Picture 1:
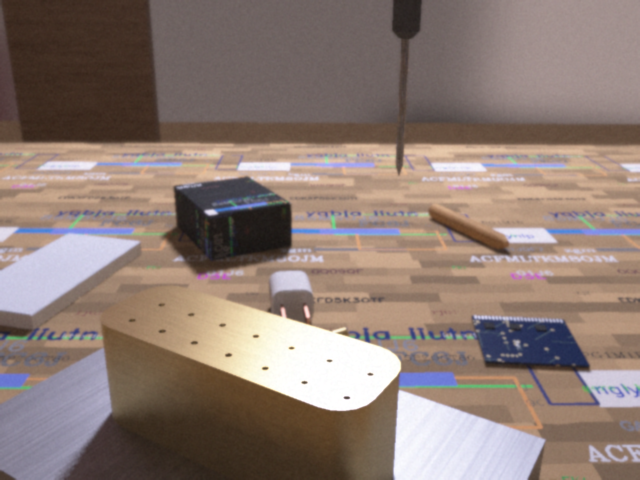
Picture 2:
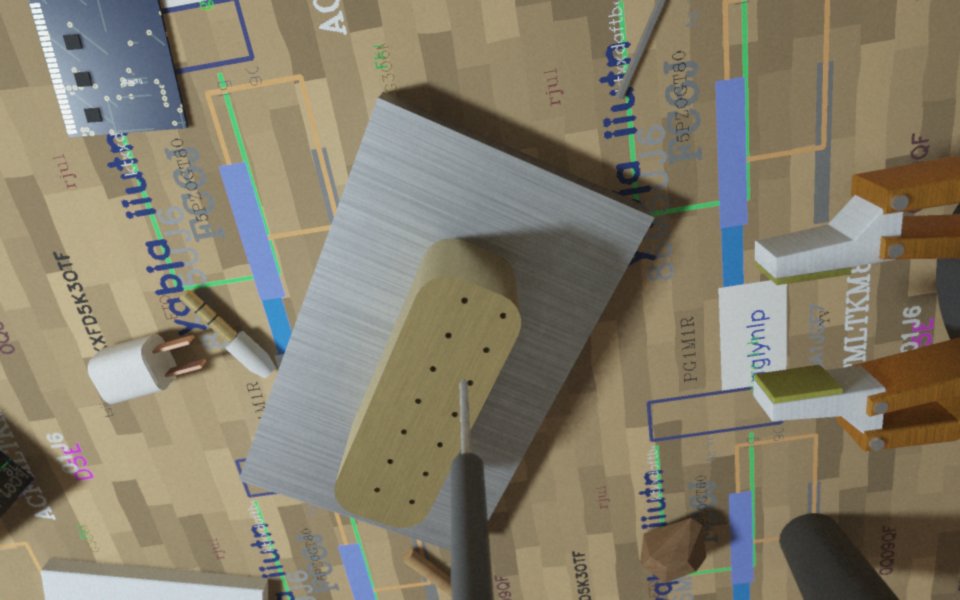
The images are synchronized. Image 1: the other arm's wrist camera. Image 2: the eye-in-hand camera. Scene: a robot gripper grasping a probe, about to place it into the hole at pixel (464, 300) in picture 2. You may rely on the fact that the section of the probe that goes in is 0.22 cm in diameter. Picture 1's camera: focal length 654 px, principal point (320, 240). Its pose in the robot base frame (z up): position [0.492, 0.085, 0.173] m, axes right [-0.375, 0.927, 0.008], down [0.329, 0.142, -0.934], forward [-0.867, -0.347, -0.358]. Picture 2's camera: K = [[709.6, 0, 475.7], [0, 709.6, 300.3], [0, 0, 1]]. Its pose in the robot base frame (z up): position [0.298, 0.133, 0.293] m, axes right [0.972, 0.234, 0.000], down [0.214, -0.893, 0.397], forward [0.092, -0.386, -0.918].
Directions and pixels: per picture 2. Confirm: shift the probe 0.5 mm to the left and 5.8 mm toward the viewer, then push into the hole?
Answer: No. That move goes the wrong way. Tilt the probe's rear end 2° to the left, pivoting on its tip. Shift the probe 0.5 mm to the left and 5.8 mm away from the viewer. Then guide it straight in.
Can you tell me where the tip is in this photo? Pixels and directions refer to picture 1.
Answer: (398, 175)
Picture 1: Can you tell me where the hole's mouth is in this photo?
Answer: (370, 374)
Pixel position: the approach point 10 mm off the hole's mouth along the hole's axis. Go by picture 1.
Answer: (371, 347)
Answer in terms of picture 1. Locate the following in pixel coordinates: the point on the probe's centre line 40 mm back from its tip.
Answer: (406, 28)
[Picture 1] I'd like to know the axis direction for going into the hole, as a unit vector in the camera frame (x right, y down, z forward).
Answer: [-0.01, 0.93, 0.36]
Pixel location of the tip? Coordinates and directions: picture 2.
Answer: (463, 378)
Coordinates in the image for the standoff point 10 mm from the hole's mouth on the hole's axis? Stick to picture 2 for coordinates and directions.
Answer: (464, 311)
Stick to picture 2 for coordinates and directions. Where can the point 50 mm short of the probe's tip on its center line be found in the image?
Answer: (468, 497)
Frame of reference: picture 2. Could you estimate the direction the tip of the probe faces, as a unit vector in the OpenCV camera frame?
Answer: [-0.04, -0.40, 0.92]
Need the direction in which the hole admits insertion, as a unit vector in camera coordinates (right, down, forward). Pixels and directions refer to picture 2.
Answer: [0.00, -0.40, 0.92]
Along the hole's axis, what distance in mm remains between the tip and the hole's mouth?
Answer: 66.6 mm
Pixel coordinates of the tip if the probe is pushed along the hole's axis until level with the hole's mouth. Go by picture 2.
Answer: (466, 285)
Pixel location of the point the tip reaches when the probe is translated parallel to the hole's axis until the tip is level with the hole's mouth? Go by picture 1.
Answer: (388, 377)
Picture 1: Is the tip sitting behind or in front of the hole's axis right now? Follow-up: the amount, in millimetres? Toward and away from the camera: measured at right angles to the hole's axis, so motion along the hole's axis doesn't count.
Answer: In front, 1.0 mm
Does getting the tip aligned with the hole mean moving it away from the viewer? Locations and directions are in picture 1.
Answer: Yes
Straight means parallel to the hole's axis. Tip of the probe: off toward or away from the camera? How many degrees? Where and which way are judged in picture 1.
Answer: Away, 2°
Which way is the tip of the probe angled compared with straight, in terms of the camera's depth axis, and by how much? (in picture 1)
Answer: Away from the camera, 2°
